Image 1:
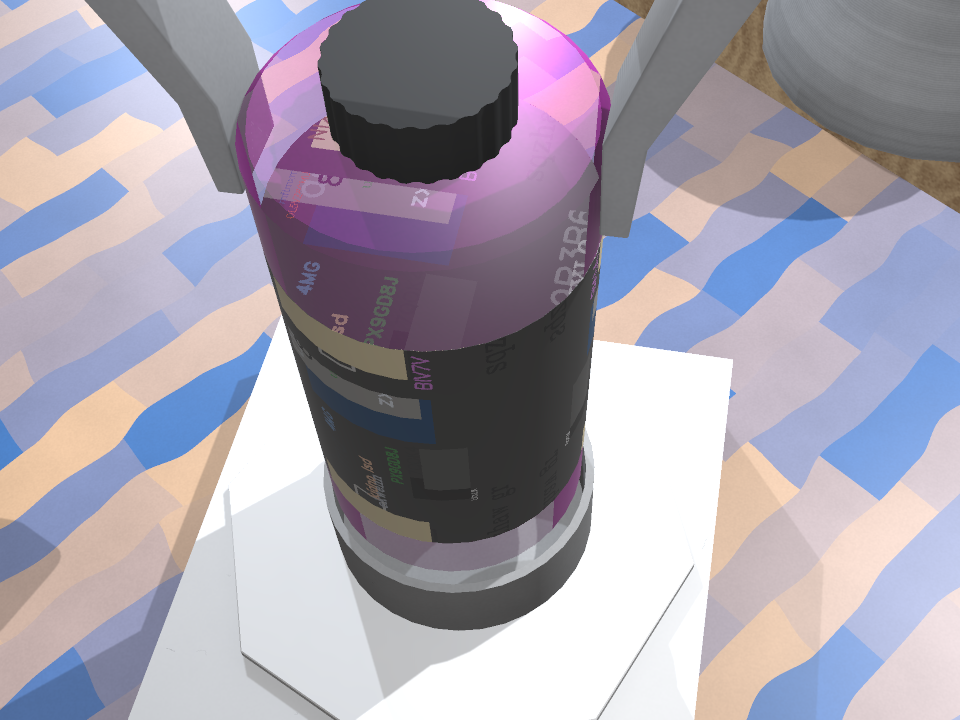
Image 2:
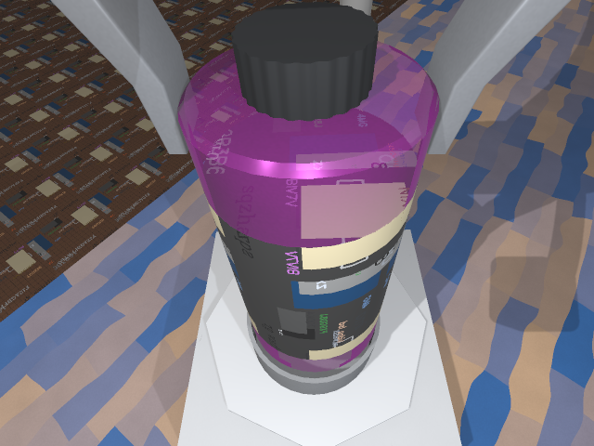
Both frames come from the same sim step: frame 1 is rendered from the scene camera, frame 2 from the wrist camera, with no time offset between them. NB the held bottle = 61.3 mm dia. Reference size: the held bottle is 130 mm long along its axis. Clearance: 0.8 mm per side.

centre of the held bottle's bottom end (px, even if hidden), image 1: (456, 457)
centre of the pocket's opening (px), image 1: (458, 466)
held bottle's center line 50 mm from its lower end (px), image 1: (445, 344)
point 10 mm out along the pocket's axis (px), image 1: (455, 445)
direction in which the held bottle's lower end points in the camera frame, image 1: [0.03, 0.54, 0.84]
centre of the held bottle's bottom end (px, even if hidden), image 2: (313, 309)
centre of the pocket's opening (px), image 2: (313, 312)
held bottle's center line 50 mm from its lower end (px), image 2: (311, 250)
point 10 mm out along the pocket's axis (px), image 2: (313, 304)
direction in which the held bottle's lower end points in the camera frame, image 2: [0.05, 0.63, 0.77]
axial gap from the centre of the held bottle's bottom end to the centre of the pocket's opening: 4 mm
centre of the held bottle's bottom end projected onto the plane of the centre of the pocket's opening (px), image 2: (313, 312)
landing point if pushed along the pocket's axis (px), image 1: (457, 465)
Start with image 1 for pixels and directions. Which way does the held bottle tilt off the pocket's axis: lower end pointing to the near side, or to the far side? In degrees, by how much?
far side, 2°
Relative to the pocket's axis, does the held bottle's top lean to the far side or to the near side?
near side
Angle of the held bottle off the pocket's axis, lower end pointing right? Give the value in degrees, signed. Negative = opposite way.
-1
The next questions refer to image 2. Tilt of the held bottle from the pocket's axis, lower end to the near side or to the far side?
near side
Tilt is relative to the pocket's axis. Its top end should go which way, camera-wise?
Toward the camera.
